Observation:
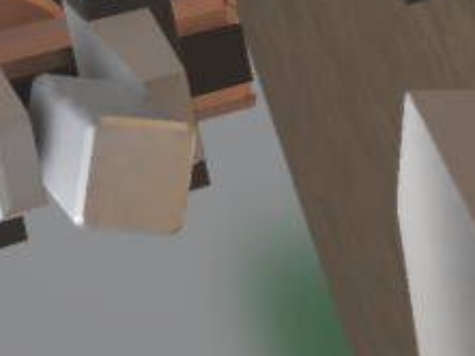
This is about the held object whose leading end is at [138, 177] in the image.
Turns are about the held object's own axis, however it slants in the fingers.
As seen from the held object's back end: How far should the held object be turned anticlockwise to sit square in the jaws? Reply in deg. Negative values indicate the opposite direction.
-20

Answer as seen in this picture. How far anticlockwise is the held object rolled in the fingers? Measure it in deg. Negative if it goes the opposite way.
-20

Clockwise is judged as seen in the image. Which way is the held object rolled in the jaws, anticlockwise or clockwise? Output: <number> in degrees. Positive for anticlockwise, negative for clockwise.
-20
